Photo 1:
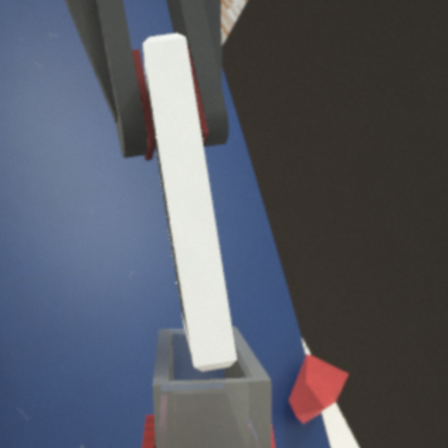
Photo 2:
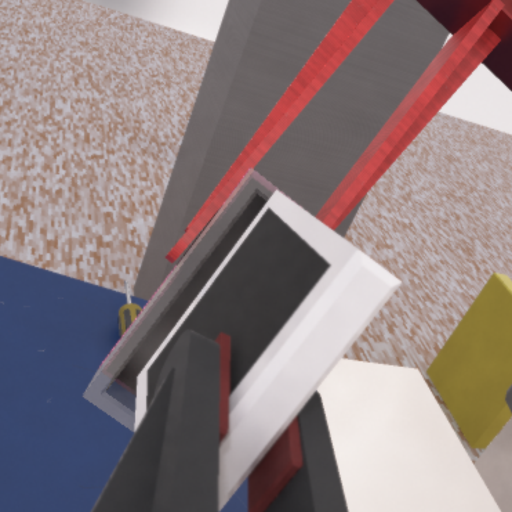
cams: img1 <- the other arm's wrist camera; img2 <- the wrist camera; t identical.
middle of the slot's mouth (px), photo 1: x=203, y=349
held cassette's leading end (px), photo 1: x=206, y=344
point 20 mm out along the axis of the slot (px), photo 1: x=200, y=254
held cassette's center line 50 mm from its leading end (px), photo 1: x=167, y=97
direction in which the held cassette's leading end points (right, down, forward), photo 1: [0.16, 0.99, 0.05]
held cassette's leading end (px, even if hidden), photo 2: x=218, y=293
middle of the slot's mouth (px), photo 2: x=203, y=314
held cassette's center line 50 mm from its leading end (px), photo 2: x=254, y=399
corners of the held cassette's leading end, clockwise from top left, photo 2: x=276, y=197, x=294, y=211, x=164, y=384, x=145, y=372
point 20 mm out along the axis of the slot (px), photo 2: x=199, y=341
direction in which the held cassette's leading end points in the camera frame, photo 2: [-0.12, -0.26, 0.96]
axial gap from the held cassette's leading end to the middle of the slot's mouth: 2 mm
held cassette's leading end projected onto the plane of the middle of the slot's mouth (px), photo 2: x=218, y=291
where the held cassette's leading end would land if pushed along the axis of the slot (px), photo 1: x=206, y=355
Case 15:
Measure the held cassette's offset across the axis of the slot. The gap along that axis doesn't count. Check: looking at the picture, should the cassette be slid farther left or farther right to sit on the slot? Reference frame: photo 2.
Farther left
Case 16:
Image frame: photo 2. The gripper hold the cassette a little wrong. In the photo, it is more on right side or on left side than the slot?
Right side
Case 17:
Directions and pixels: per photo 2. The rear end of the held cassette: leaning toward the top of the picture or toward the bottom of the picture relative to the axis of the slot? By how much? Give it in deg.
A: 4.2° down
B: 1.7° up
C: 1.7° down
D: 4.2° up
A
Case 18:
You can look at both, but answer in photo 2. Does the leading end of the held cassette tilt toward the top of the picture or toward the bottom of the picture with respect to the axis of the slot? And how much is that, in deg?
up, 4.2°
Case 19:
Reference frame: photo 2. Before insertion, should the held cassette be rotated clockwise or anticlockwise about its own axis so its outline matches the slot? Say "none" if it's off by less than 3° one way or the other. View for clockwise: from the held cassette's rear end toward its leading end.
none
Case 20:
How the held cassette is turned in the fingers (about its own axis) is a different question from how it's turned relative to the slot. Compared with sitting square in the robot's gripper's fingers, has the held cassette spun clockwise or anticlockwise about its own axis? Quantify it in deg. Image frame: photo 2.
clockwise, 7.7°
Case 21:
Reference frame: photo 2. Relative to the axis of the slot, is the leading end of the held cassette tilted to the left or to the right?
left
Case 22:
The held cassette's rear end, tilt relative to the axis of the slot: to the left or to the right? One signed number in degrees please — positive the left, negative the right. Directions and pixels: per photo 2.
-6.1
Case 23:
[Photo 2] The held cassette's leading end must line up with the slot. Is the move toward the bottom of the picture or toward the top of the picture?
down
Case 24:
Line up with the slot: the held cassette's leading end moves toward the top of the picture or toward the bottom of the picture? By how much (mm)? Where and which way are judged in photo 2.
down, 5 mm
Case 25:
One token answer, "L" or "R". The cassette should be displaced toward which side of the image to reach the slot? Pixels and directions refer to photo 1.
L
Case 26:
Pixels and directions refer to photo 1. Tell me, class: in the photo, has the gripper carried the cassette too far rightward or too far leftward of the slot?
It has carried it too far rightward.
